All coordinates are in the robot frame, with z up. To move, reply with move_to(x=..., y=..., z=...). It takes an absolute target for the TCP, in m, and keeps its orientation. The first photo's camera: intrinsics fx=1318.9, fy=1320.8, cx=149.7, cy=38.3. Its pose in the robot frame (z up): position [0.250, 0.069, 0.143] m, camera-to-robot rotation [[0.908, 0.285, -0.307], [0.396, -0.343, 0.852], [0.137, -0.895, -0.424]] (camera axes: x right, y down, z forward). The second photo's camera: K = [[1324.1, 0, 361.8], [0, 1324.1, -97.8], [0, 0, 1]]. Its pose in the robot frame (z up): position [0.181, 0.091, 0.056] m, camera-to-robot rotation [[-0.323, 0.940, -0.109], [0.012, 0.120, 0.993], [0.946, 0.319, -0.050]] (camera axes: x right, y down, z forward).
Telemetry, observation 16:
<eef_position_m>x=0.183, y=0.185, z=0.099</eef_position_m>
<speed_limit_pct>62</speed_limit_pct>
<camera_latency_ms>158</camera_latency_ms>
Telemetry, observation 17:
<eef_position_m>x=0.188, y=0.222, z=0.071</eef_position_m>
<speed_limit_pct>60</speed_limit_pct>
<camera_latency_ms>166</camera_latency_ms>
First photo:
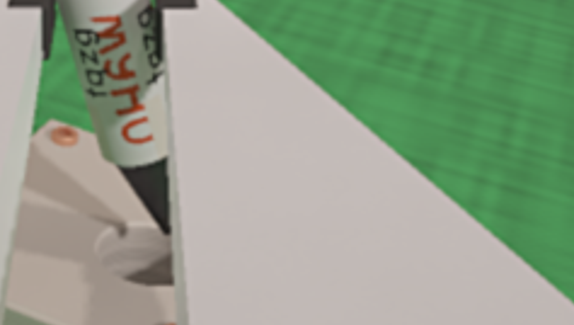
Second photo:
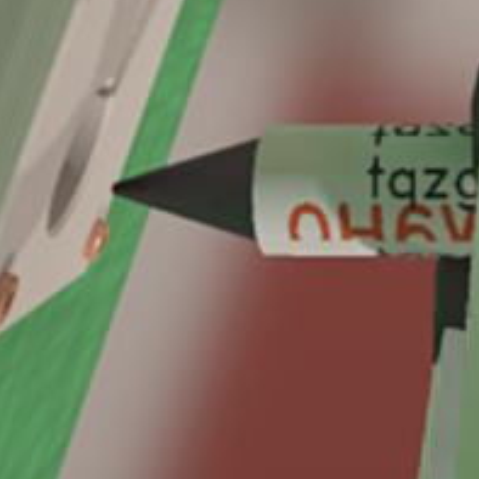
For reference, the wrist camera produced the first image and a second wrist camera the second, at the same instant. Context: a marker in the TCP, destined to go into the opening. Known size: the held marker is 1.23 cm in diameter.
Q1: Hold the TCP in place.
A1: move_to(x=0.188, y=0.222, z=0.071)

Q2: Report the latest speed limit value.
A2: 60%

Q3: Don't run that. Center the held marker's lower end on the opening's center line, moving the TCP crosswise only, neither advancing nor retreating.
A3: move_to(x=0.186, y=0.221, z=0.071)

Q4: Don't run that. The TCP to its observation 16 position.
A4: move_to(x=0.183, y=0.185, z=0.099)
